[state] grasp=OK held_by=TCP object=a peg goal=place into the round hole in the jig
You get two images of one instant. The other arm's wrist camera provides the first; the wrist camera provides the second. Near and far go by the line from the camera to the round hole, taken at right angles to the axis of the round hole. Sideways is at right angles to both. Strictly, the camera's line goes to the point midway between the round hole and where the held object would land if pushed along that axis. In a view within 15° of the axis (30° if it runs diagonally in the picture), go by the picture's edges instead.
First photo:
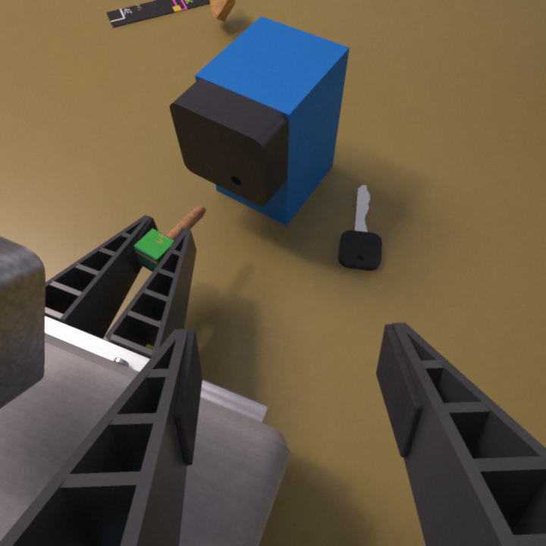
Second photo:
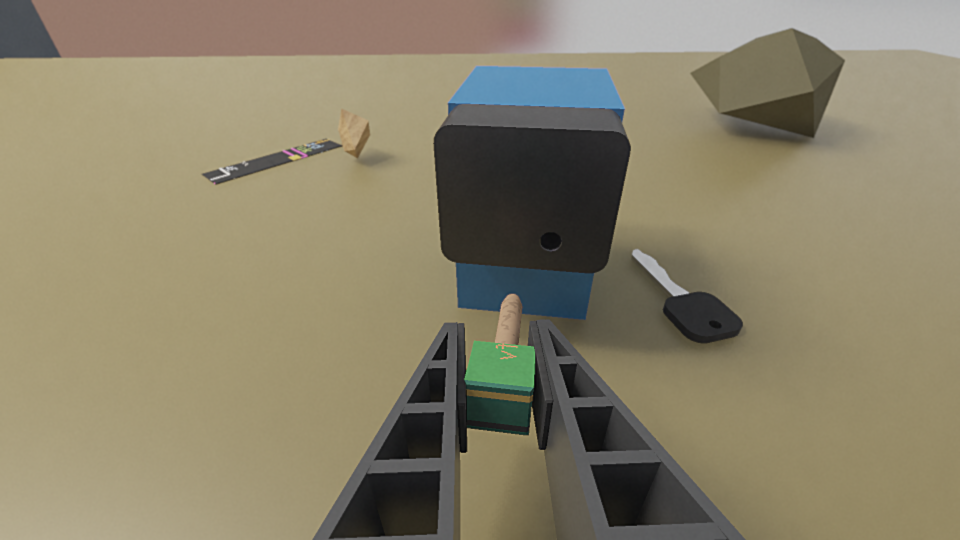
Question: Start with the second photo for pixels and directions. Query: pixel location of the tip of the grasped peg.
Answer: (512,299)

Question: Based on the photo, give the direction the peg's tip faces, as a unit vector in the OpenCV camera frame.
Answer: [0.14, -0.48, 0.87]

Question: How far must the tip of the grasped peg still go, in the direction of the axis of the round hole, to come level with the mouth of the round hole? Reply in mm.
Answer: 14.8 mm

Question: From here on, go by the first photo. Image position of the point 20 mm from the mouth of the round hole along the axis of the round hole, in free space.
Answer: (208,212)

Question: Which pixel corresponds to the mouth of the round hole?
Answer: (235,181)

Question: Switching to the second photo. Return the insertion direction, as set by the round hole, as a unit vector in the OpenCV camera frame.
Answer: [0.15, -0.58, 0.80]

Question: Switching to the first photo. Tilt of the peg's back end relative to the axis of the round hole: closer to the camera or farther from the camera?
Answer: Closer

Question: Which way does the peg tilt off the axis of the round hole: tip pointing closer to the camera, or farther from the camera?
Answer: Farther

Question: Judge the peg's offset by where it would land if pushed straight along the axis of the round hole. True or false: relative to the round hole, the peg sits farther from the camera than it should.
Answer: True

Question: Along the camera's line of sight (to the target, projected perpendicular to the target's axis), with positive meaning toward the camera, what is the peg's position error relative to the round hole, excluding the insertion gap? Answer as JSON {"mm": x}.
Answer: {"mm": -11.7}

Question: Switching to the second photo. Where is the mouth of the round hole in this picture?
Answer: (550,241)

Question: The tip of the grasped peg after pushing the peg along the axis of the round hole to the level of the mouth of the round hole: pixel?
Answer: (517,265)

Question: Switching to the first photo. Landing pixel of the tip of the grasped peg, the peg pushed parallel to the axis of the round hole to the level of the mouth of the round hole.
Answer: (222,186)

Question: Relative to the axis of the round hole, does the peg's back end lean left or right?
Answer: Left

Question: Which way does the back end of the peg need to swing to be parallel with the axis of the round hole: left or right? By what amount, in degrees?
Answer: Right, 3°

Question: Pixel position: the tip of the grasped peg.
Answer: (202,208)

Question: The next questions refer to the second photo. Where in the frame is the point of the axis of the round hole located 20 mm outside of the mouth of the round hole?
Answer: (549,288)

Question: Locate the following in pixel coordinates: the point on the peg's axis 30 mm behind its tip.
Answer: (500,386)

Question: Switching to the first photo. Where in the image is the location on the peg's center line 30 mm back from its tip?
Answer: (157,252)

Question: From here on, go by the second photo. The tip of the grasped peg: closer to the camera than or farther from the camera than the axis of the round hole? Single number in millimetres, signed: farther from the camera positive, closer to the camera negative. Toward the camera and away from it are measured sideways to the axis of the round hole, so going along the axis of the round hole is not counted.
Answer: 8.6
